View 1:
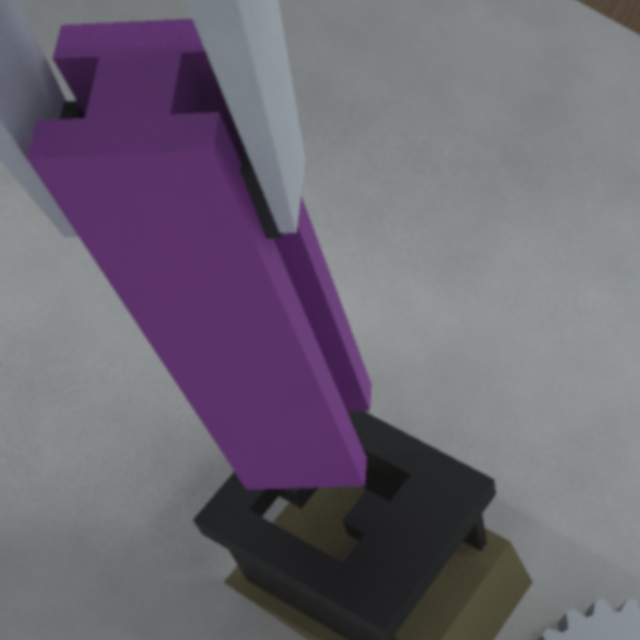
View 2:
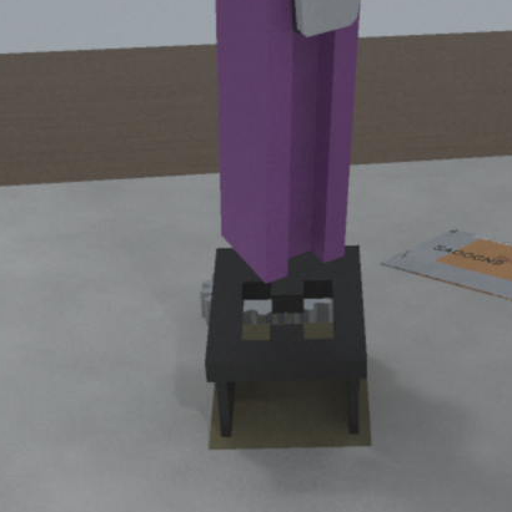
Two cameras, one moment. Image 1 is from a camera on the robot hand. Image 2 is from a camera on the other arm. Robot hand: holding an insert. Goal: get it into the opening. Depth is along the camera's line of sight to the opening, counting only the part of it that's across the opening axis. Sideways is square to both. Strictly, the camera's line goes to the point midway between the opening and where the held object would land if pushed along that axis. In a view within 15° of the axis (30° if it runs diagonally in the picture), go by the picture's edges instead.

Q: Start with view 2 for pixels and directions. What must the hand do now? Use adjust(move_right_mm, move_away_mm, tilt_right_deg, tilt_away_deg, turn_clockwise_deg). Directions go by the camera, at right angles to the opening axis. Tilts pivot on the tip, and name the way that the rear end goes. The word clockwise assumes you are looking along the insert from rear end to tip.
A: adjust(0.5, 0.0, -3, 1, 32)
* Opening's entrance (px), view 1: [330, 491]
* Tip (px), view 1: [310, 436]
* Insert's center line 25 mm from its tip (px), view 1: [277, 370]
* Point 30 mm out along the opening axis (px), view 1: [302, 419]
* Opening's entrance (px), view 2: [287, 309]
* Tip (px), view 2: [282, 245]
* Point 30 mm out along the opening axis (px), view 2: [282, 224]
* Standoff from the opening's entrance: 23.0 mm
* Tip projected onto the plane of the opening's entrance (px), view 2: [285, 309]
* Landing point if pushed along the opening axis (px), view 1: [331, 490]

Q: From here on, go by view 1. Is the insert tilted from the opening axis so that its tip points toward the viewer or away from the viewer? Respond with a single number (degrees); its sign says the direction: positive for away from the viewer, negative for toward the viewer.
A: 1.2

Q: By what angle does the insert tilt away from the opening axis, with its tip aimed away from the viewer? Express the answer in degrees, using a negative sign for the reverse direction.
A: 1.2
